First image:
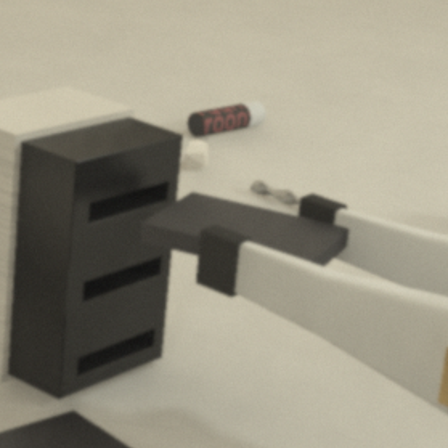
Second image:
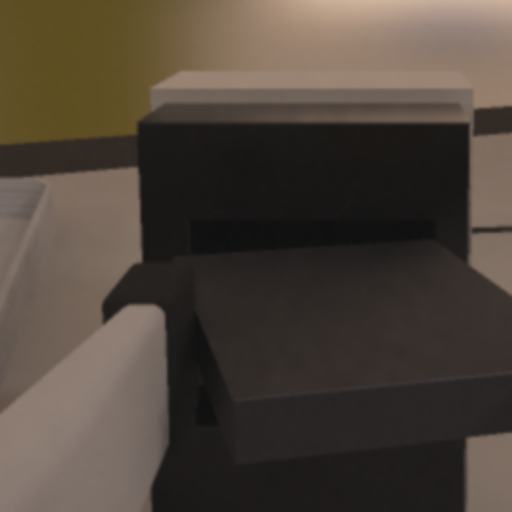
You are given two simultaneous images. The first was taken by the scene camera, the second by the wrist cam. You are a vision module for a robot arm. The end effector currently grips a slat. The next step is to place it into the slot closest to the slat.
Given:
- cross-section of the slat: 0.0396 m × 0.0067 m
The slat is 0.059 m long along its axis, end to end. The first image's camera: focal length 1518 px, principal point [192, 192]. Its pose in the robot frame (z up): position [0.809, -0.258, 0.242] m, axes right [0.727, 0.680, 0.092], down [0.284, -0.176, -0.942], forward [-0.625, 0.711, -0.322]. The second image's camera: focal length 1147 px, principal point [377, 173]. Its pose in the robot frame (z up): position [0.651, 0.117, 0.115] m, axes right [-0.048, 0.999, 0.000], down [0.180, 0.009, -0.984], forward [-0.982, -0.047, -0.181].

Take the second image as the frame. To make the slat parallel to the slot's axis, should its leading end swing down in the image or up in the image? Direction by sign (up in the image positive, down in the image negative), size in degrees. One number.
0

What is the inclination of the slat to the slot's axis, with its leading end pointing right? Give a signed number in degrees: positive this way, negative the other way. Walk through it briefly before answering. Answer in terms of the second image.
Leading end at [306, 269]
50 mm back along its center line: [403, 383]
If it were straight, that would be at [278, 392]
The difference has a component of 124.2 px right
At about 9.27 px/mm, that's 124.2 / 9.27 = 13.4 mm
Its back end leans asin(13.4 / 50) = 16° that way, so its leading end points left
Answer: -16
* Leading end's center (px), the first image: [166, 215]
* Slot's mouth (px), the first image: [130, 202]
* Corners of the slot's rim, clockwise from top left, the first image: [90, 203], [169, 181], [167, 200], [88, 224]
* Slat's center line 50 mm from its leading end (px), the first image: [304, 248]
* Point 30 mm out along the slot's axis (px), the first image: [196, 227]
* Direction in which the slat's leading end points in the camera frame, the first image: [-0.90, -0.21, 0.37]
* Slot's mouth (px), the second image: [311, 242]
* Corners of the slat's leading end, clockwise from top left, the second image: [172, 256], [432, 239], [432, 281], [174, 301]
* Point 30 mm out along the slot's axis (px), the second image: [299, 295]
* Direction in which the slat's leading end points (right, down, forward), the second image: [-0.27, -0.17, 0.95]
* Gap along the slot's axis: 16.6 mm
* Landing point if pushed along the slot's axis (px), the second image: [312, 242]
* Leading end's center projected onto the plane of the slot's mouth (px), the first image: [130, 202]
